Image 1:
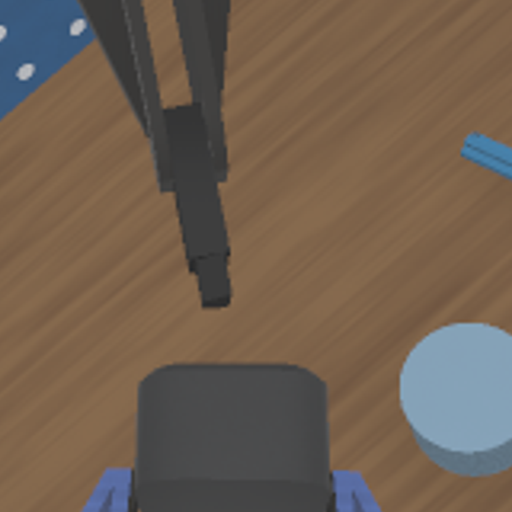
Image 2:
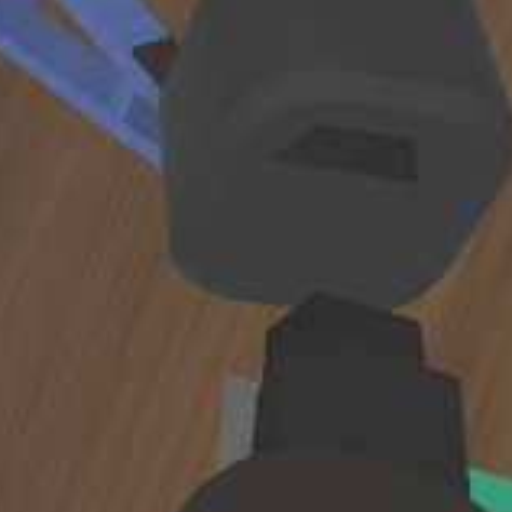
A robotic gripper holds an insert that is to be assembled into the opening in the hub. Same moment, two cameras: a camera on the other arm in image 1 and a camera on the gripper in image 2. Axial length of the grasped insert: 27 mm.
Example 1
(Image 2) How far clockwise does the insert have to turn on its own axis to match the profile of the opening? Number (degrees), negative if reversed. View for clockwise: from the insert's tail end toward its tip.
1
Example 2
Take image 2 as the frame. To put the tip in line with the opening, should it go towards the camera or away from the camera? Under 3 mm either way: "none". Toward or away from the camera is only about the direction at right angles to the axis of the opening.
Towards
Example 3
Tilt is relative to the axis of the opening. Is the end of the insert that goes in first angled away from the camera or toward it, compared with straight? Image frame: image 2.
away
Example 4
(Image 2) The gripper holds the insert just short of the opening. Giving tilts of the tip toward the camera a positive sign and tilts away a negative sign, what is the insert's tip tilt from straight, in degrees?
-17°
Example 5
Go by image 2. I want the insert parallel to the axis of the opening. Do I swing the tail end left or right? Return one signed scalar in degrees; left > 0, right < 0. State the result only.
-7
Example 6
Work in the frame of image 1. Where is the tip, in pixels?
(217, 303)
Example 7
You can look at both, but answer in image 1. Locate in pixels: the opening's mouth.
(183, 383)
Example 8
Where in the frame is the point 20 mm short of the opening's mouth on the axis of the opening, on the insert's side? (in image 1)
(186, 251)
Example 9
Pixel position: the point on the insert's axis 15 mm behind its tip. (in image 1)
(197, 200)
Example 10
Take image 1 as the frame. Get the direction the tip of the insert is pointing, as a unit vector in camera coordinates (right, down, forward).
[0.18, 0.97, -0.15]
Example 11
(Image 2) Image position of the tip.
(358, 326)
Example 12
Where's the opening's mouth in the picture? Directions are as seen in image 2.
(355, 151)
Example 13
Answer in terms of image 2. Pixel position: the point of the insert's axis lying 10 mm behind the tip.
(357, 431)
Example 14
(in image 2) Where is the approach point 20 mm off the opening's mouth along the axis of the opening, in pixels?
(407, 391)
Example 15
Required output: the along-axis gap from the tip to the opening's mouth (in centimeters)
1.2
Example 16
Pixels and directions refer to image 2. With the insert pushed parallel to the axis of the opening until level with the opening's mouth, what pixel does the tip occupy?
(332, 192)
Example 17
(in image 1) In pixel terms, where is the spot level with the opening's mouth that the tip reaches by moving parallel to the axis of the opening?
(216, 383)
